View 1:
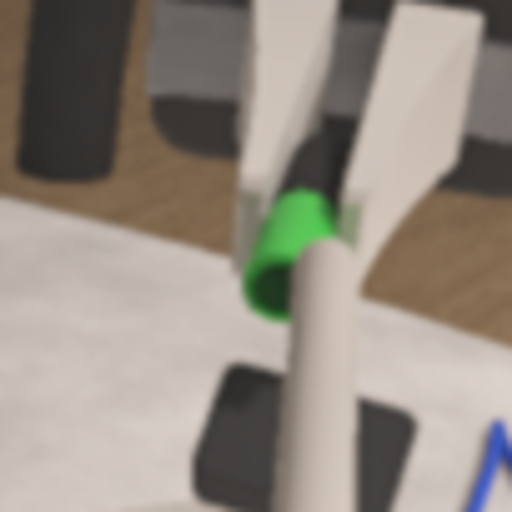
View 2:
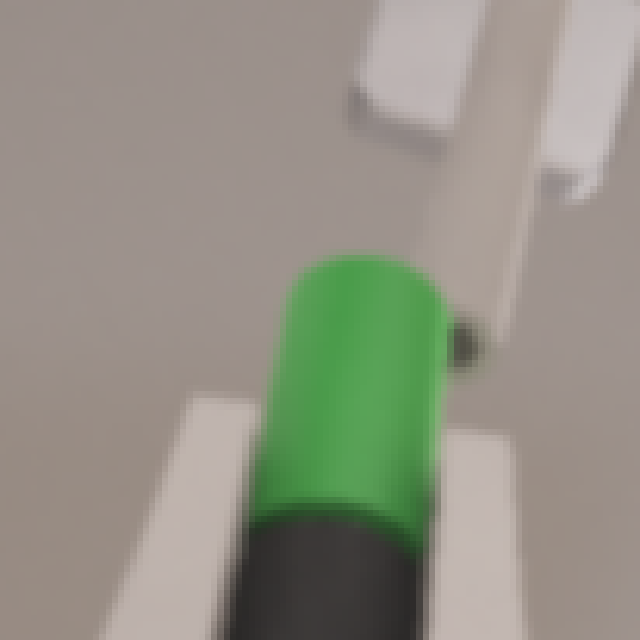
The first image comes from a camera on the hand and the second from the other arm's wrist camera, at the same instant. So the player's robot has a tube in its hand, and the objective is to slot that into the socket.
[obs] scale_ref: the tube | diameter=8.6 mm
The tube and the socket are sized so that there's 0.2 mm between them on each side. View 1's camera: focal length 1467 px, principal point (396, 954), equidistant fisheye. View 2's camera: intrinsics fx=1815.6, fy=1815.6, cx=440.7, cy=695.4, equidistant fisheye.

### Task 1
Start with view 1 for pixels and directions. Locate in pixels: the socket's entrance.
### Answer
(281, 289)
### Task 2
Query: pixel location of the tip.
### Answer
(326, 265)
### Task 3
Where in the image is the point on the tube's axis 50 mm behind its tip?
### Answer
(316, 459)
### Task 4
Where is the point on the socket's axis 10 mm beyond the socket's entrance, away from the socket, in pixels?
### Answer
(271, 319)
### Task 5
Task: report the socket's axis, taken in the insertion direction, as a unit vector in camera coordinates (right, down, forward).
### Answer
[0.08, -0.79, 0.61]
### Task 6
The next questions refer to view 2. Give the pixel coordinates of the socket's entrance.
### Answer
(367, 314)
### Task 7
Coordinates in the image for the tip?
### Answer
(445, 345)
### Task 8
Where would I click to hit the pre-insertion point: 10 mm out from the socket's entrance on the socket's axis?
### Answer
(379, 230)
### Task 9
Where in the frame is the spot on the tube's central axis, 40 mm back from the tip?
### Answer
(513, 73)
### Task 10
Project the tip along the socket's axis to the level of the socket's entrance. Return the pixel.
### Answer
(439, 407)
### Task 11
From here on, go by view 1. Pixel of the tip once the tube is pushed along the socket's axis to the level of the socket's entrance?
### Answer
(332, 245)
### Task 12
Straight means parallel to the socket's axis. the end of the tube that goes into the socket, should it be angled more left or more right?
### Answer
right
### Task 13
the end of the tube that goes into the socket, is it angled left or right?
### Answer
left
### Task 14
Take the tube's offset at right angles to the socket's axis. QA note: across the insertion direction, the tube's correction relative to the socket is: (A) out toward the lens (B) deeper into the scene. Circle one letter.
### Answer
B
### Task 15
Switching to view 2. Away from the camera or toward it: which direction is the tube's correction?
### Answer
Toward the camera.
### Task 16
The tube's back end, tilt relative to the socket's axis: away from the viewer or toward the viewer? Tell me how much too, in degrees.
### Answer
toward, 0.6 deg
